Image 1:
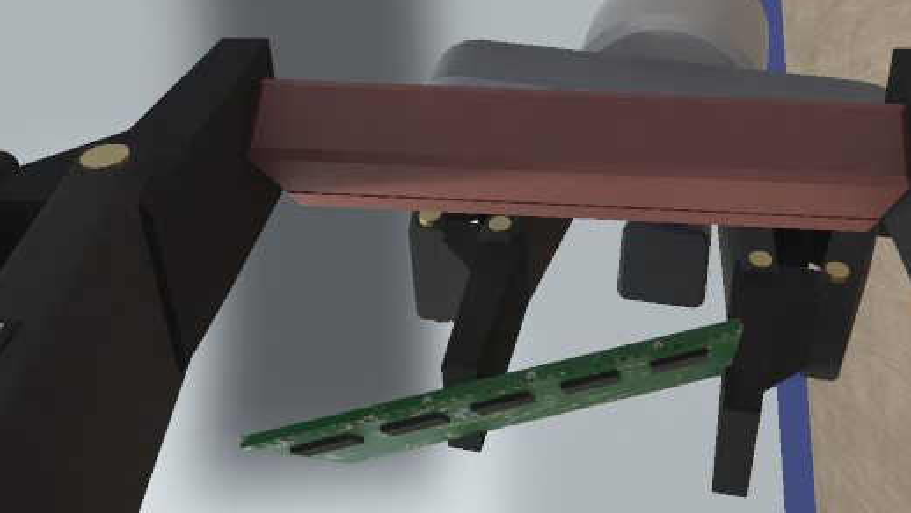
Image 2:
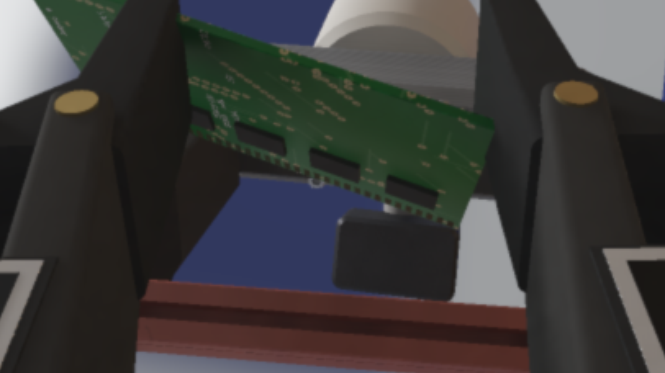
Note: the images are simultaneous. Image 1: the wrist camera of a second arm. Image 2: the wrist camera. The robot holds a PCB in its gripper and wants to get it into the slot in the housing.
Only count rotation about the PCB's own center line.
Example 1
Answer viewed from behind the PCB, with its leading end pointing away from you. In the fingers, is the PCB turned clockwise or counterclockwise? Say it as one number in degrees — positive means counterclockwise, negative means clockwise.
-21
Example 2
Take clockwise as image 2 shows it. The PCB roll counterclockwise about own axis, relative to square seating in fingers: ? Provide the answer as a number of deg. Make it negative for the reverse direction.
-21
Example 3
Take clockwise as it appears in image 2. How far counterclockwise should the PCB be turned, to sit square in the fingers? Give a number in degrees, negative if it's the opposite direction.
21
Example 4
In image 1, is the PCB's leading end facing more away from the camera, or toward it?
Toward
